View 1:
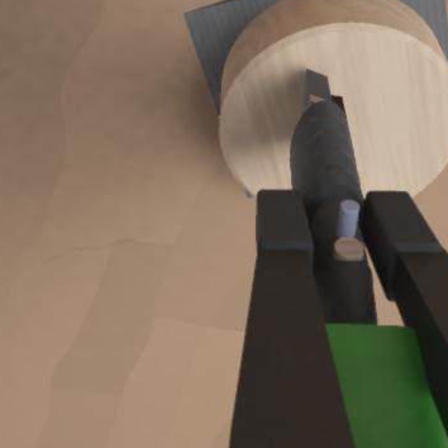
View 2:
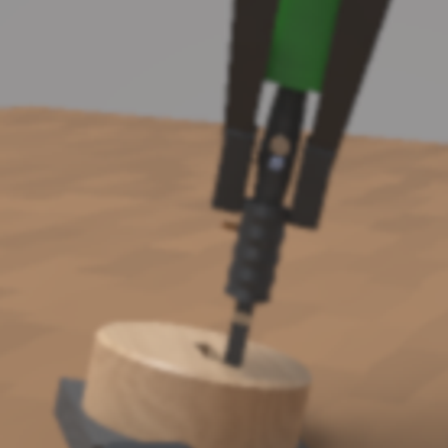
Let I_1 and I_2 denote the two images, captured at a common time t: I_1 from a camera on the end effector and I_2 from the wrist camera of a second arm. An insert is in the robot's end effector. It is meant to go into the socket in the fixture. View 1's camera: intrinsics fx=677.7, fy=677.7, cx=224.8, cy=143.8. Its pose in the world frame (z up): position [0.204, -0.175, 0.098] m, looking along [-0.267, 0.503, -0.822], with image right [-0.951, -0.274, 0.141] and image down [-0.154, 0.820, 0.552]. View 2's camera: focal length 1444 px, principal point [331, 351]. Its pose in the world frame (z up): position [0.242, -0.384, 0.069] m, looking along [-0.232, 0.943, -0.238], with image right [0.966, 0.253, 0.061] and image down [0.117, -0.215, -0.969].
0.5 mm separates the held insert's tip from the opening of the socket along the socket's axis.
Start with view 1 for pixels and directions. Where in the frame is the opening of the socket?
[337, 128]
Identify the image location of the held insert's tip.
[312, 105]
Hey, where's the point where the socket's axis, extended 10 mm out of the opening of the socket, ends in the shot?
[344, 163]
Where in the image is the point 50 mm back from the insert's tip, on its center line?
[347, 351]
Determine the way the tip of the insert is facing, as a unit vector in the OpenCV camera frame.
[0.02, -0.60, 0.80]
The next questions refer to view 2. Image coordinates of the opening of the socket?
[209, 352]
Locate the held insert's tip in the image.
[232, 360]
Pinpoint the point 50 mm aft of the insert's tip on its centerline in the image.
[289, 106]
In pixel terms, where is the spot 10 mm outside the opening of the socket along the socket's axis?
[219, 303]
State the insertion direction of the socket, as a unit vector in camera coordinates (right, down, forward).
[-0.22, 0.96, 0.18]
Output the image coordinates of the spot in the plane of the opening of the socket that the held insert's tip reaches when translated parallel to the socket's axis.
[232, 362]
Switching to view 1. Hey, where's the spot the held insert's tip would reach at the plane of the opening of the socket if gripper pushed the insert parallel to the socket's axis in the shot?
[312, 104]
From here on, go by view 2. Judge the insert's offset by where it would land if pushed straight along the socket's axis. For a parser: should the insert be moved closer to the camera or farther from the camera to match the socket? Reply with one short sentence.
It should be moved farther from the camera.
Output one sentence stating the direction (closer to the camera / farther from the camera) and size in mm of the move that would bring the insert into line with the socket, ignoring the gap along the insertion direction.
Move it 5.0 mm farther from the camera.
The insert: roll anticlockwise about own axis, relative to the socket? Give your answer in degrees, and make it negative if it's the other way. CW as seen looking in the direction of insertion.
-16
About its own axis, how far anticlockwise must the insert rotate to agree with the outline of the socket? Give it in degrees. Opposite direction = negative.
16
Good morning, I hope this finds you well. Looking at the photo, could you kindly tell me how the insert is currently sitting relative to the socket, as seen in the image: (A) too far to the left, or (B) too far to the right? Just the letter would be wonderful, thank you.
B
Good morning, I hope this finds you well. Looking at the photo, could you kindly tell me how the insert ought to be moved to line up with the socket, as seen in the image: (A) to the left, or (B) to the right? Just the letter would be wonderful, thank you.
A
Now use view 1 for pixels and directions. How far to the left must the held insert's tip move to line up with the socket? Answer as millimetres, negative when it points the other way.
-3.6
